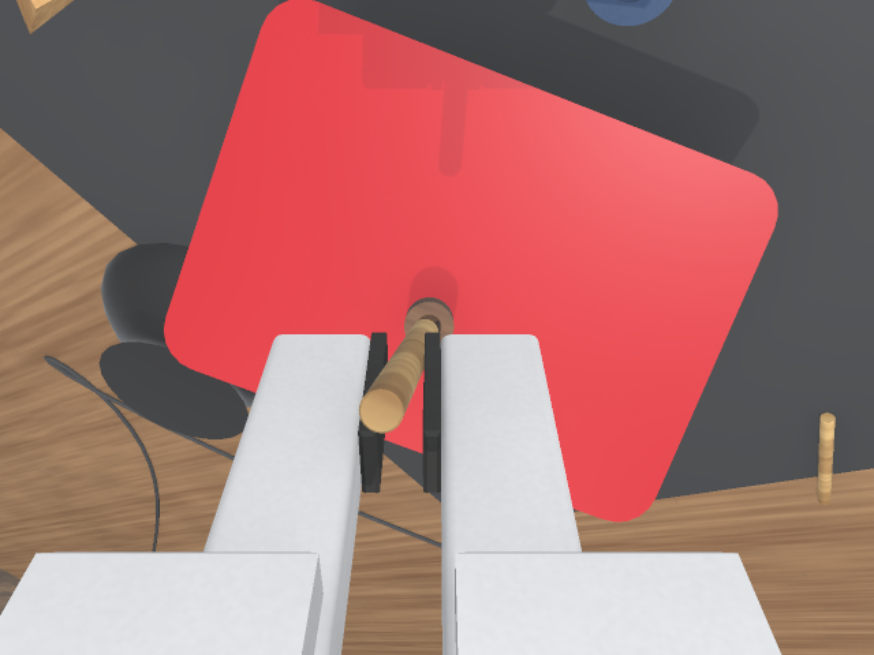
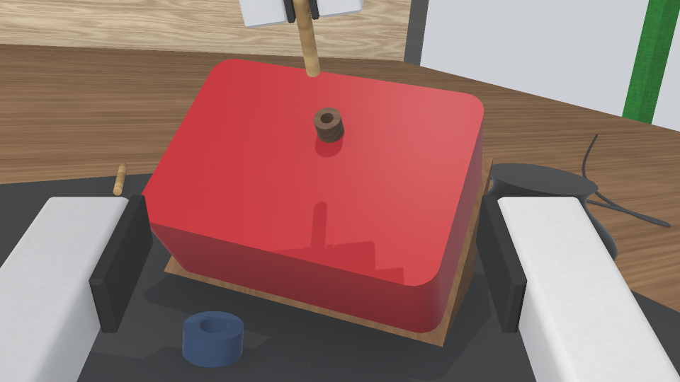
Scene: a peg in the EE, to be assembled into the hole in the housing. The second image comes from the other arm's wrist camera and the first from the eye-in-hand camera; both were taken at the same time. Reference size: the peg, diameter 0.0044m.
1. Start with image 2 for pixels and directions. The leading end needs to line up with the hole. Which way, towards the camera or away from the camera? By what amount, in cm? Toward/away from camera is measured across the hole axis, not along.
away, 0.30 cm

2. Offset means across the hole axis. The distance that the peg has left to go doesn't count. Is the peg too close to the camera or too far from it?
Too close

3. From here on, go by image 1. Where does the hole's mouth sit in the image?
[429, 326]

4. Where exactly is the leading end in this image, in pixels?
[424, 332]

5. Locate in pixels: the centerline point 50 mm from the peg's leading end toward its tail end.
[381, 411]

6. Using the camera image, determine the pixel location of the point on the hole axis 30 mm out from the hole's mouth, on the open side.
[427, 354]

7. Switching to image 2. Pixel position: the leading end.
[313, 72]

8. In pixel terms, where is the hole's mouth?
[327, 118]

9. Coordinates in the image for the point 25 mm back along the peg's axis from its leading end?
[302, 11]

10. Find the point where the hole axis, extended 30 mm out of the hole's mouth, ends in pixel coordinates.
[310, 58]

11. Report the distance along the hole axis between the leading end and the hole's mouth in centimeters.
2.68 cm

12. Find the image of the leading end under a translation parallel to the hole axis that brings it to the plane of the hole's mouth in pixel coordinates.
[328, 124]

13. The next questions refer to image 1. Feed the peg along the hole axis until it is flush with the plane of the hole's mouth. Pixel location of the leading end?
[427, 311]

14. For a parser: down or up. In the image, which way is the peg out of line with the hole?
up

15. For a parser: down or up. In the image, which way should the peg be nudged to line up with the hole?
down
